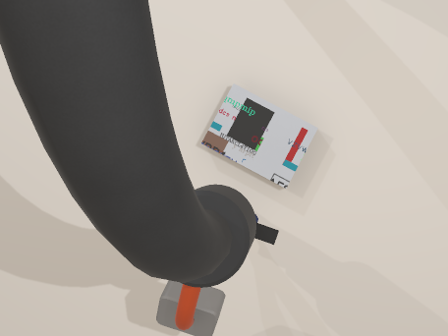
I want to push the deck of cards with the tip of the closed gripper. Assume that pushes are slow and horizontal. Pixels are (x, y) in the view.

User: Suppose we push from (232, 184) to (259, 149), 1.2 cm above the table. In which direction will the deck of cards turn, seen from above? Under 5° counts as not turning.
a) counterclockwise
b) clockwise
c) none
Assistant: a
